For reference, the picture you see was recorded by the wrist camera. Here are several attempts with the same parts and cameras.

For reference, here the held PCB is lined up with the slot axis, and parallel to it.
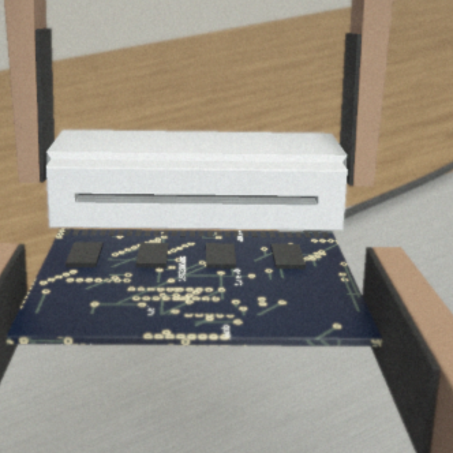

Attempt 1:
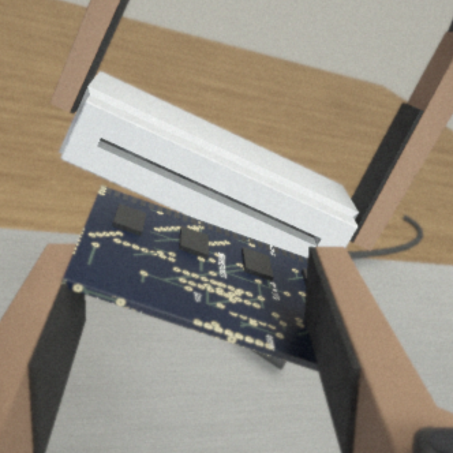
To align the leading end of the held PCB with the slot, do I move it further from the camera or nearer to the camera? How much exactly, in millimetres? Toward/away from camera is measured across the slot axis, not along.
2.4 mm nearer
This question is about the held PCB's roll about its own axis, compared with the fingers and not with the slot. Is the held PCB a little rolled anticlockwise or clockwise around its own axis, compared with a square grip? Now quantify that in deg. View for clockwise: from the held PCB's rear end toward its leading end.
20.0 degrees clockwise
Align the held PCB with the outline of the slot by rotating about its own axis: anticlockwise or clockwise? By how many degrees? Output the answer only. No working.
5.1 degrees clockwise
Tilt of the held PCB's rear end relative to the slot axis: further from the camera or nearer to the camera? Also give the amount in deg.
0.2 degrees further
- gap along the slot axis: 21.9 mm

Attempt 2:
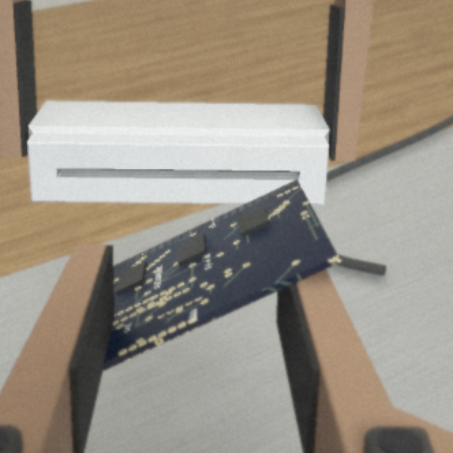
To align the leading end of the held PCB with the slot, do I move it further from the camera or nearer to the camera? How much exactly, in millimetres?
5.7 mm nearer
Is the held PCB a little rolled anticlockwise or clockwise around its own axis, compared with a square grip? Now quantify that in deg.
26.9 degrees anticlockwise
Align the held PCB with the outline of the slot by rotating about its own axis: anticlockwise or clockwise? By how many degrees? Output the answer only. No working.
26.9 degrees clockwise
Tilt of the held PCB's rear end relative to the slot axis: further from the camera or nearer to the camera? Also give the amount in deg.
7.3 degrees nearer
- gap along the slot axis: 26.0 mm

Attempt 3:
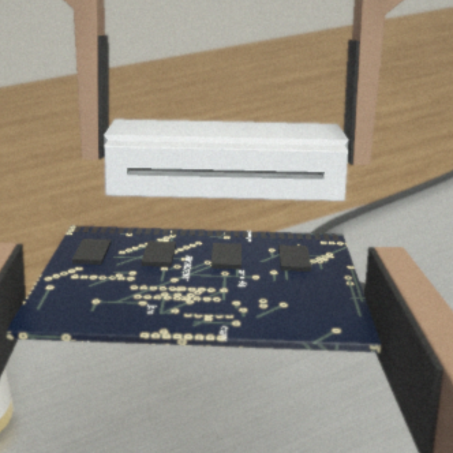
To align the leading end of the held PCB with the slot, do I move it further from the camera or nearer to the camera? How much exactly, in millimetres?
5.6 mm further
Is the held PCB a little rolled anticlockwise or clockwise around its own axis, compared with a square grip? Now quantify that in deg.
0.0 degrees
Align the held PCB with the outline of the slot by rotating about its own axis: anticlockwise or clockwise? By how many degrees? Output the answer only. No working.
0.0 degrees
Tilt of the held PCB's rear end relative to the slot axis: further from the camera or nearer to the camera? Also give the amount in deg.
1.3 degrees further
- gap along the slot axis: 66.6 mm

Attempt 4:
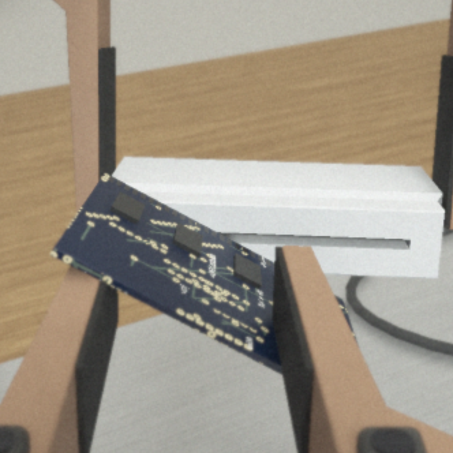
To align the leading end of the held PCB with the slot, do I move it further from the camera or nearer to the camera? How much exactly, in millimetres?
0.6 mm further
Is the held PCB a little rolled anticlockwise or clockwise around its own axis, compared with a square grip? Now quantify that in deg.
27.9 degrees clockwise
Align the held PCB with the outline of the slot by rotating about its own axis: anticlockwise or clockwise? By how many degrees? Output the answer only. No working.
27.8 degrees anticlockwise
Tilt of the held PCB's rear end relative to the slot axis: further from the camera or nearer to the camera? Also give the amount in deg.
1.3 degrees nearer
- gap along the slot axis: 2.3 mm

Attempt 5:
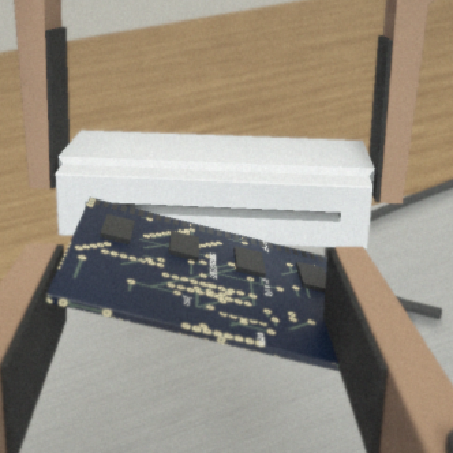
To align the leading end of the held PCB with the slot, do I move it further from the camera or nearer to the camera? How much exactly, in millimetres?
0.6 mm further
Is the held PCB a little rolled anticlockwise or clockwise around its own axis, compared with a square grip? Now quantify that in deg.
14.4 degrees clockwise
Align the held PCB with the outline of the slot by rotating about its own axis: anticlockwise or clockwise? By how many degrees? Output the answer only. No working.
14.4 degrees anticlockwise
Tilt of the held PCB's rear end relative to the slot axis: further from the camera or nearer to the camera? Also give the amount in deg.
2.9 degrees nearer
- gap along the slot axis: 12.7 mm

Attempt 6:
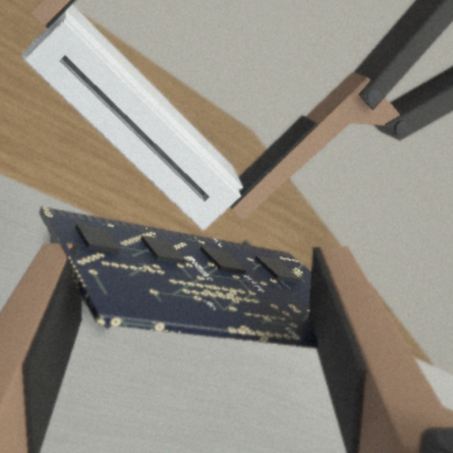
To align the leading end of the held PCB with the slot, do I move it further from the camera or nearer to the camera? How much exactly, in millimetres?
7.8 mm nearer
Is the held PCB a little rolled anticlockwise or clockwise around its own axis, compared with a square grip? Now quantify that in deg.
18.9 degrees clockwise
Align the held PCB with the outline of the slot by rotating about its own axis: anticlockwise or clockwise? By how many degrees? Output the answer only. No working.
27.4 degrees clockwise
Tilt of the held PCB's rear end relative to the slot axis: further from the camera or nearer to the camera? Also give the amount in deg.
2.8 degrees further
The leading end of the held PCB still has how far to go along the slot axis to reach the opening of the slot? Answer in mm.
Hard to tell from nearly end-on: roughly 50 to 73 mm. A look from the side would settle it.
